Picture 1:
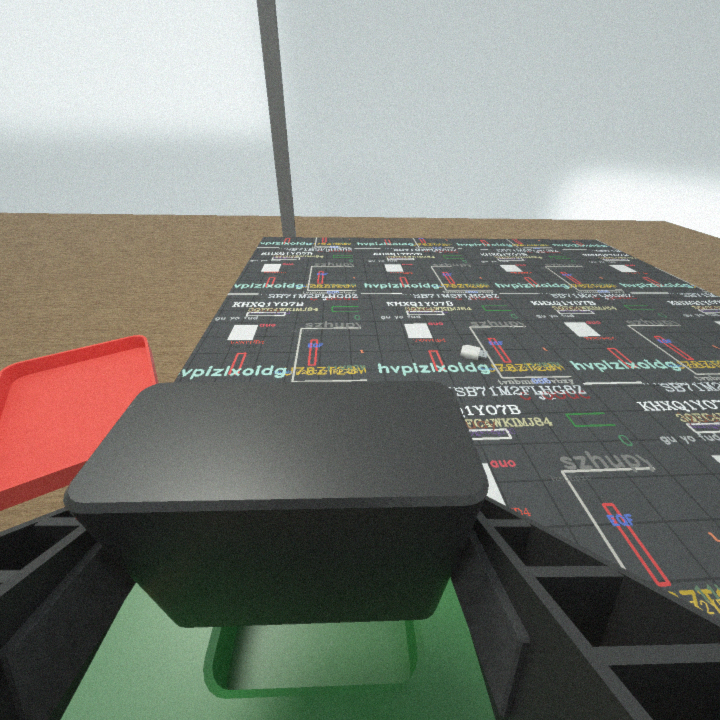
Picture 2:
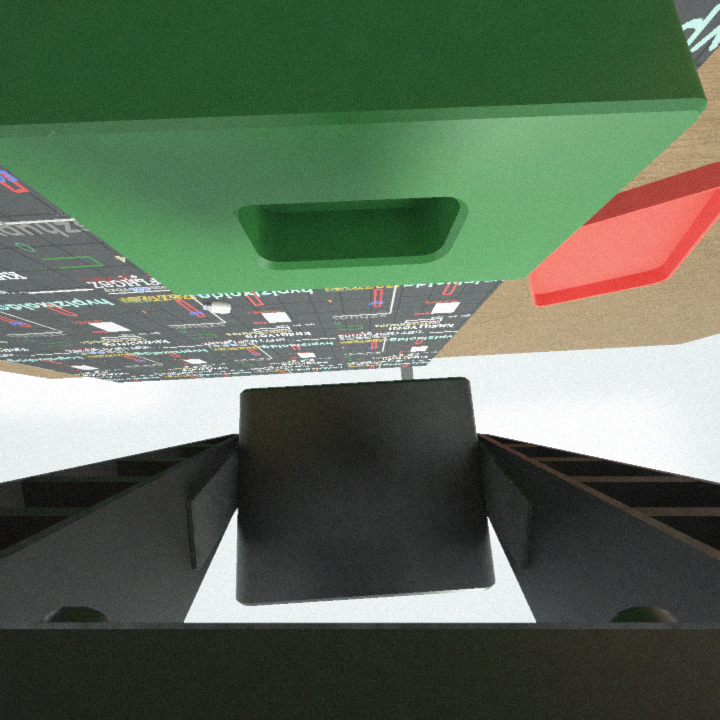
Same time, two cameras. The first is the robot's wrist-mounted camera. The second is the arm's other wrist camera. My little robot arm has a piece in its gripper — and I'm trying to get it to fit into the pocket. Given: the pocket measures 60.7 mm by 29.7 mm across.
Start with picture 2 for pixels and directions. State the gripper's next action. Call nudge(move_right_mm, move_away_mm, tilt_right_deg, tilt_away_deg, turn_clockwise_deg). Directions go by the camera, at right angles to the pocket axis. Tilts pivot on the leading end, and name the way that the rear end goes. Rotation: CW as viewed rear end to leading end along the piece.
nudge(0.7, 1.1, 0, 0, 0)
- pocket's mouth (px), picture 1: (318, 619)
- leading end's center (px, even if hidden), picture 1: (311, 560)
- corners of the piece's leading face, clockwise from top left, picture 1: (209, 515), (417, 511), (435, 615), (172, 624)
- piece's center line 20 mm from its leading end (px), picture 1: (304, 514)
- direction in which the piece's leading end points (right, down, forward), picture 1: [-0.02, 0.81, 0.59]
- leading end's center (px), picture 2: (355, 388)
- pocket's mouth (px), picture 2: (350, 239)
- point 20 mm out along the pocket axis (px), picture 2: (353, 302)
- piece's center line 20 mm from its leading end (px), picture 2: (359, 467)
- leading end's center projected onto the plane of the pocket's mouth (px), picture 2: (348, 237)
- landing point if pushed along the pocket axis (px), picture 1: (320, 623)
